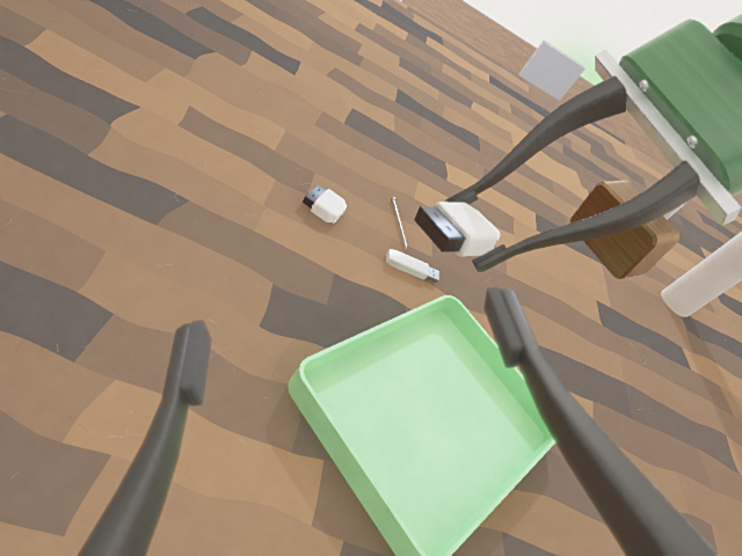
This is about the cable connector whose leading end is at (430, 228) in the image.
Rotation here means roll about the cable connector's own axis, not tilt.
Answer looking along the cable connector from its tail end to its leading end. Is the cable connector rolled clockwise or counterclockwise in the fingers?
clockwise
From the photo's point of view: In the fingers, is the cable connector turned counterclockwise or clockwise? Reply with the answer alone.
counterclockwise
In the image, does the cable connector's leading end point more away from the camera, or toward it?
toward
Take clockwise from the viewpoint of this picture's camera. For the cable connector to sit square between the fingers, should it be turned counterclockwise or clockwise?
clockwise
